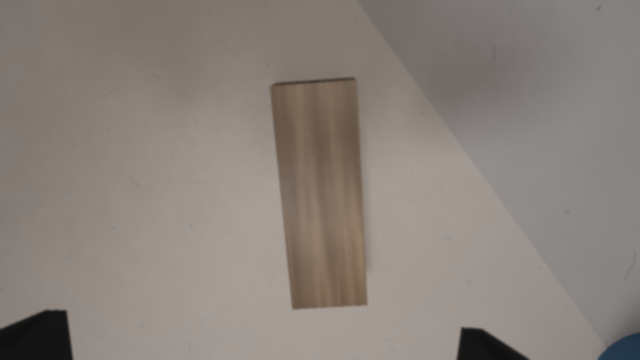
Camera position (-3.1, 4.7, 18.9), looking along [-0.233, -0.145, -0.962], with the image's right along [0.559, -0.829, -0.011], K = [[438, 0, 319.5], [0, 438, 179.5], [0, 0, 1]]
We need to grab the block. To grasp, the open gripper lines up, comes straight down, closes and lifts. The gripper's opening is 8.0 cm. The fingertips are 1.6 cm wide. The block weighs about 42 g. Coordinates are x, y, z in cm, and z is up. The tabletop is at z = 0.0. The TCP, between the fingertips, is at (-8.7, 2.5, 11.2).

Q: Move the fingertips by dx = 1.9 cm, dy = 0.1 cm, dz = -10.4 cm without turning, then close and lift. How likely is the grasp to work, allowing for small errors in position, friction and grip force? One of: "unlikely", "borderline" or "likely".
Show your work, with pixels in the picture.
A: Open fingertips: (223, 156) and (411, 164)
Their height above the table: 0.8 cm
Way in: clear.
The fingers overlap it by 1.5 cm from their tips.
Width at the pads: 3.4 cm
Once gripped, the pads press on it about 5° from head-on.
Weight: about 42 g
Center of mass: (322, 194), 1.4 cm horizontally from the middle of where it's gripped
The pads can hold that.
Answer: likely

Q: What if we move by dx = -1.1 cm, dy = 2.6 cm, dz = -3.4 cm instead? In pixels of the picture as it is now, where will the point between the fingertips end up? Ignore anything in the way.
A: (180, 255)
